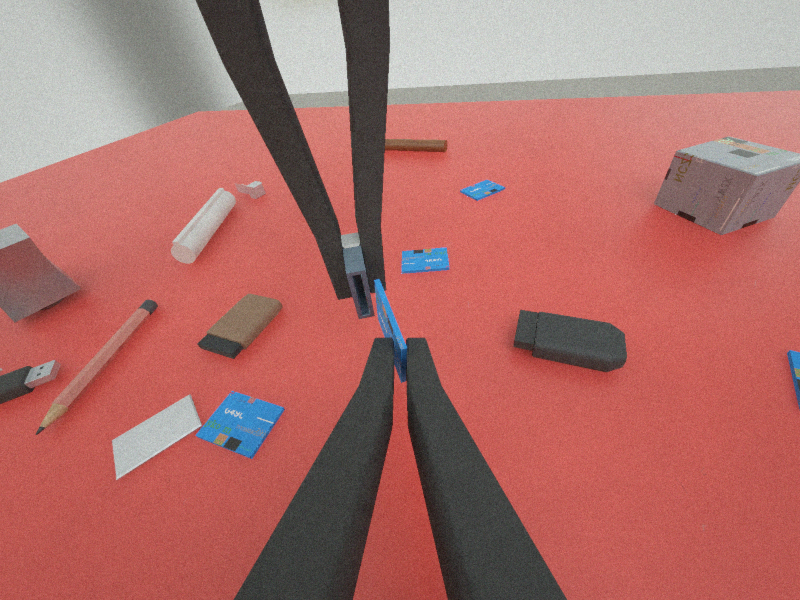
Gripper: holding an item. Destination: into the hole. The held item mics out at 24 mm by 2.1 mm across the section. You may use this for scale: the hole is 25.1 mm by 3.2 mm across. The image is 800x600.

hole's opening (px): (361, 296)
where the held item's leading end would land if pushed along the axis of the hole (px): (377, 295)

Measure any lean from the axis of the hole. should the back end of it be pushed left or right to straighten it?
left

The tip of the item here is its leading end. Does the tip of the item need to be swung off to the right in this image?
Yes.

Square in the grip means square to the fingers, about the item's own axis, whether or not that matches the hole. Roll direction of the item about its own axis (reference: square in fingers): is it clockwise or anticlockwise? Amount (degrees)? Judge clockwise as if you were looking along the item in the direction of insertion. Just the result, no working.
0°

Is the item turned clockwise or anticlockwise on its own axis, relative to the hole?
clockwise

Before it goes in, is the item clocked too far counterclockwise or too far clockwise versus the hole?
clockwise
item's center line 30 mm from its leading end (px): (402, 362)

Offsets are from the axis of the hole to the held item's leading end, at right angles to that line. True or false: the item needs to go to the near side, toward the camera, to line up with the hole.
True
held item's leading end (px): (378, 299)
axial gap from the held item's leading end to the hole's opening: 2.0 mm
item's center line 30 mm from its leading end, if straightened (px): (392, 364)
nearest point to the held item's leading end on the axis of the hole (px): (362, 300)
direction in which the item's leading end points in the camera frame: [-0.32, -0.73, 0.60]
